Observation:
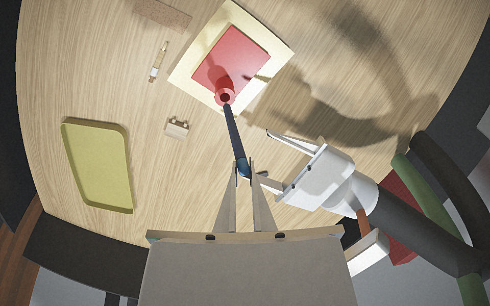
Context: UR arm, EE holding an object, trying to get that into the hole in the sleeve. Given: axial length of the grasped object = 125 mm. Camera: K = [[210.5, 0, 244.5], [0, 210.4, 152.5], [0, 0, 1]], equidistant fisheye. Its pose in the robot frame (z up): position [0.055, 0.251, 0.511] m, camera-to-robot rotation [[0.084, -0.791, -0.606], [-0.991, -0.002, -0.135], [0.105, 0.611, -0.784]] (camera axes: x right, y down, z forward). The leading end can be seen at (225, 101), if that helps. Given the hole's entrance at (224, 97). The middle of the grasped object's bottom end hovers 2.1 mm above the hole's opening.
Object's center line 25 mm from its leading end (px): (227, 110)
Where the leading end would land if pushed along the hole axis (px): (225, 100)
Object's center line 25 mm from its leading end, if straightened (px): (225, 110)
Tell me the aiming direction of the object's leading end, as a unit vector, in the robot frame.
[-0.01, 0.08, -1.00]
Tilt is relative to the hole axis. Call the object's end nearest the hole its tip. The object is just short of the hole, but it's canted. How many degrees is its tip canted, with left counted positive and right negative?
+5°
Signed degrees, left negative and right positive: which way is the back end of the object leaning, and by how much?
+5°
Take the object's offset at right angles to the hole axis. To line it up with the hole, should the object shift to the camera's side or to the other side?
the camera's side
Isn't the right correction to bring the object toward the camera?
Yes
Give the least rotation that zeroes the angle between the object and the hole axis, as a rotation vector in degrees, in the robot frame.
[-5, -1, 0]
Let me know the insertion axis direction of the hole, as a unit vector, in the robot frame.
[0.00, 0.00, -1.00]
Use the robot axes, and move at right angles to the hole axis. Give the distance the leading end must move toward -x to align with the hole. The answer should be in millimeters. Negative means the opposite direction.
-4
